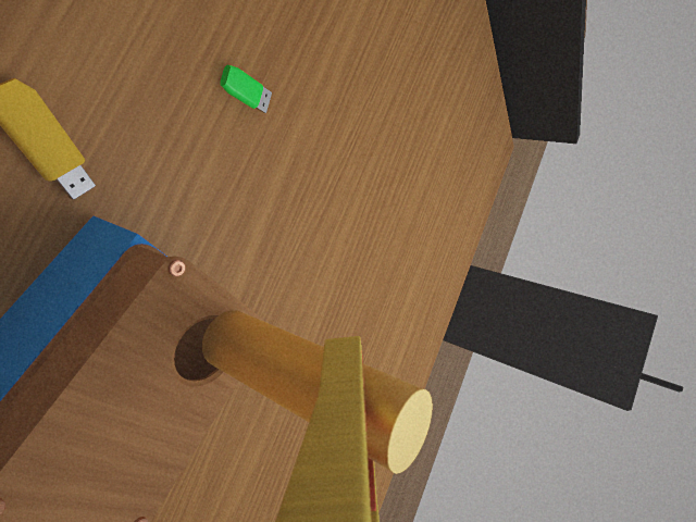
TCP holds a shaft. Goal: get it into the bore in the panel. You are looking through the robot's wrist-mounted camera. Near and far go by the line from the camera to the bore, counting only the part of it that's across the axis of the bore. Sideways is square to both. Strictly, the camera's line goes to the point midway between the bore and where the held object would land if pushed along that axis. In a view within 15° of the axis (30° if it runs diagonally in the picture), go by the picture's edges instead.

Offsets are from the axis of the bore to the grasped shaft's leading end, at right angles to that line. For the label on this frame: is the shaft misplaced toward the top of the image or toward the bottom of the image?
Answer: Top
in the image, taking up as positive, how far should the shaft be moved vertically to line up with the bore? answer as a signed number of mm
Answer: -9.4 mm
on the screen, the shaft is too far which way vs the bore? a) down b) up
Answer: b
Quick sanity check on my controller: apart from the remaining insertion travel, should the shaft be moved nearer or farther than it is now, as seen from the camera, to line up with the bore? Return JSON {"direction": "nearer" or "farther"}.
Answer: {"direction": "nearer"}
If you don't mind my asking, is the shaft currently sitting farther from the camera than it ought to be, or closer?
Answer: farther
